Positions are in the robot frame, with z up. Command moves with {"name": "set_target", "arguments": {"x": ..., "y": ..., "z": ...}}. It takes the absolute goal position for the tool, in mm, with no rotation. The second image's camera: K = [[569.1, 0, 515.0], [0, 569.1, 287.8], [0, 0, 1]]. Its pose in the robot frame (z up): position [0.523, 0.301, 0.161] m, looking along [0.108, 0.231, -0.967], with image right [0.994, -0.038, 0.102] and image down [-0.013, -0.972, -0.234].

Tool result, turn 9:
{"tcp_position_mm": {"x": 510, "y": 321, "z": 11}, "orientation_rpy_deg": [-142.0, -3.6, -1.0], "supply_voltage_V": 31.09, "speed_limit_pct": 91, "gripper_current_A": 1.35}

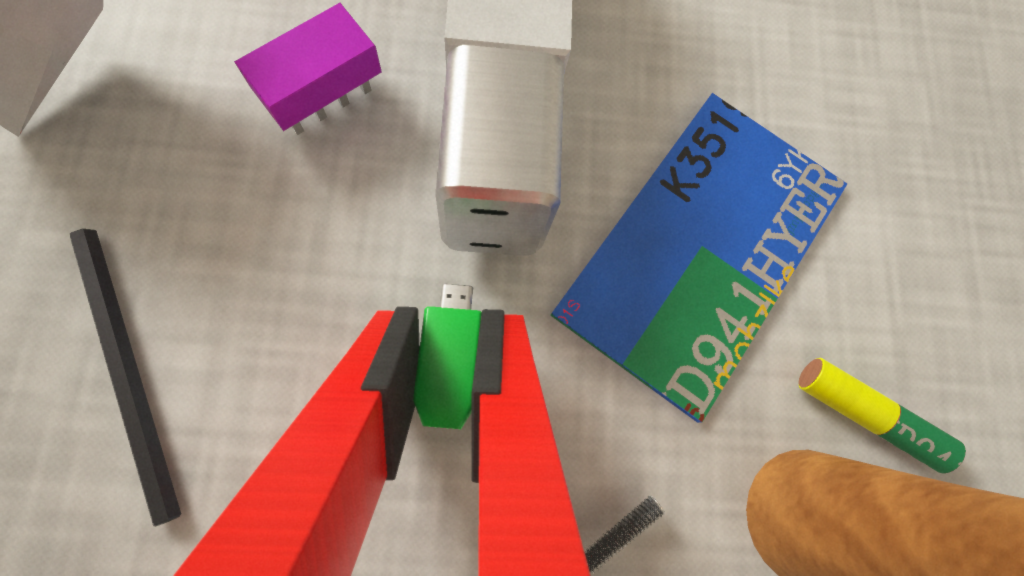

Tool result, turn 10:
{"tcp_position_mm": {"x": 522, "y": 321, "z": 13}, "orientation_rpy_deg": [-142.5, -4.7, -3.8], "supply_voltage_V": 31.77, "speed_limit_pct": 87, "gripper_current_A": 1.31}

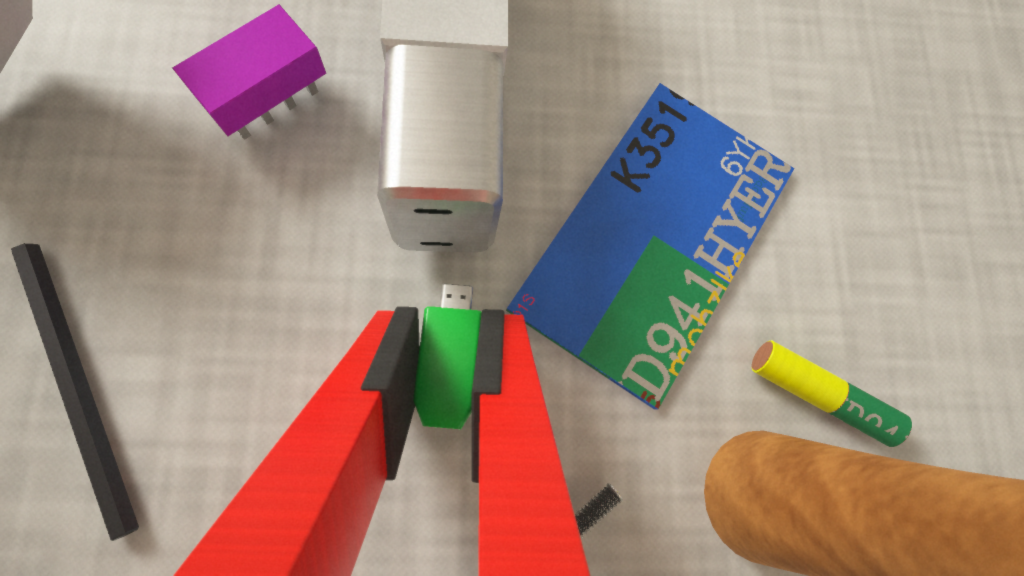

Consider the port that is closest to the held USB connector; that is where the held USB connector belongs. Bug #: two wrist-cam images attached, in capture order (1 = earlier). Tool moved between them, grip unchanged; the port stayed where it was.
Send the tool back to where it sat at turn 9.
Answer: {"name": "set_target", "arguments": {"x": 510, "y": 321, "z": 11}}
